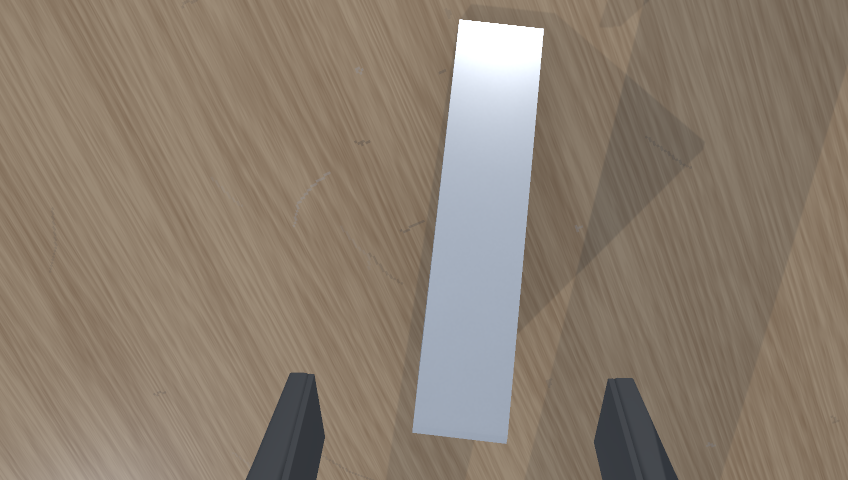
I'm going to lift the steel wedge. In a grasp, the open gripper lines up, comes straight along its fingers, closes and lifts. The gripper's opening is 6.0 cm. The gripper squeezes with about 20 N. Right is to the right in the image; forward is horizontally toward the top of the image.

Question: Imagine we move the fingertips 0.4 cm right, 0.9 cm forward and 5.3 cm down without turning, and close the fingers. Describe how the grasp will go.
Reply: It's held firmly, and lifts cleanly.

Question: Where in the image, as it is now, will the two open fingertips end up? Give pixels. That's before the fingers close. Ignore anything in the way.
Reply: (367, 286) and (571, 288)

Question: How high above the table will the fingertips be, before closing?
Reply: 1.4 cm
